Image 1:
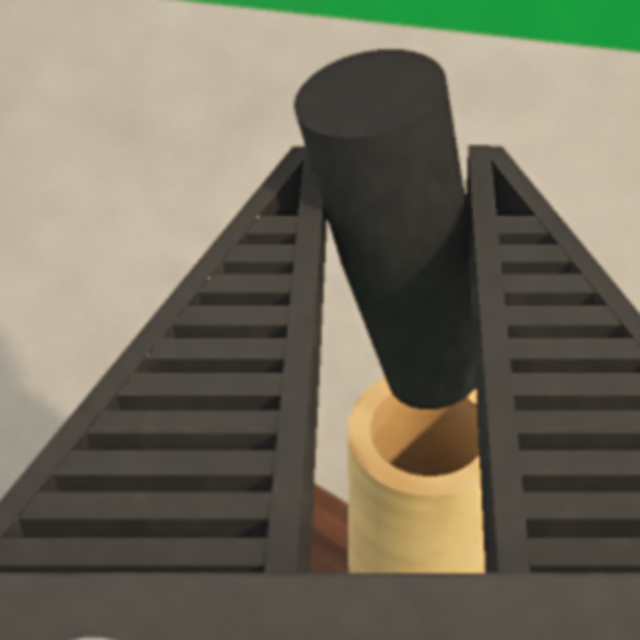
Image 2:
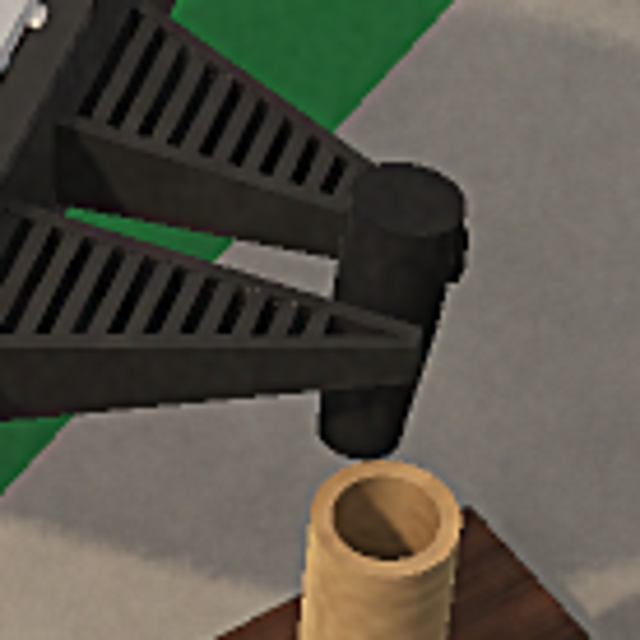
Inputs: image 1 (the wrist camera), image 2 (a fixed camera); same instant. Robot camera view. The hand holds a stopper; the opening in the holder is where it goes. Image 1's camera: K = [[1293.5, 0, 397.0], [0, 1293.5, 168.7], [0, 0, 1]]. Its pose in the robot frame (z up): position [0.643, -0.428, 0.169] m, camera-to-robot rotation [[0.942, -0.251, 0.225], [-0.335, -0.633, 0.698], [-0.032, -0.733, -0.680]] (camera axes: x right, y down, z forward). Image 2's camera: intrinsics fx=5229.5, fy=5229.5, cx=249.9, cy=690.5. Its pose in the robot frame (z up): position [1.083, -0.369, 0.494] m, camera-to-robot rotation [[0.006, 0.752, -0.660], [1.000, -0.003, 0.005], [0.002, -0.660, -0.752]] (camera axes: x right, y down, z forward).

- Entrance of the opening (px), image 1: (428, 429)
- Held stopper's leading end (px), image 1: (435, 373)
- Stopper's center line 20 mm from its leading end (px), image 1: (398, 217)
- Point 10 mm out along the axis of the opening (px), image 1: (431, 365)
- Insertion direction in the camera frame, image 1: [-0.02, 0.78, 0.63]
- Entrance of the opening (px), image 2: (385, 518)
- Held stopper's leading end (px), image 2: (358, 433)
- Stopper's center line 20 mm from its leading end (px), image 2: (387, 295)
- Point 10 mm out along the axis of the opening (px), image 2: (392, 462)
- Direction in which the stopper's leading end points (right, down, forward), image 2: [-0.15, 0.73, 0.67]
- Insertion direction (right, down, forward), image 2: [-0.05, 0.61, 0.79]
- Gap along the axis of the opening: 13.5 mm
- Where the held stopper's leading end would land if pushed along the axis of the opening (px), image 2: (351, 508)
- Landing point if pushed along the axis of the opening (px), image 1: (430, 460)

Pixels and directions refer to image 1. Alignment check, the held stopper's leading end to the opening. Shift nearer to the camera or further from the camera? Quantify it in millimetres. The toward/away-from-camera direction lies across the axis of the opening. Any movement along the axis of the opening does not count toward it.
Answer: 4.2 mm further

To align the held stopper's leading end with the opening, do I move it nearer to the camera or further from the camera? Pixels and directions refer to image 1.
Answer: Further

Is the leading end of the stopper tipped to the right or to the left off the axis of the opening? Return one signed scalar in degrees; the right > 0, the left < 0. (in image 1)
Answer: +11.3

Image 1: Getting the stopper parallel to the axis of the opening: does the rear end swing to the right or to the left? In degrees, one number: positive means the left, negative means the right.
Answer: -11.3

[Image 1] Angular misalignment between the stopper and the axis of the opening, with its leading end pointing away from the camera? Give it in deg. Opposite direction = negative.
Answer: -1.4
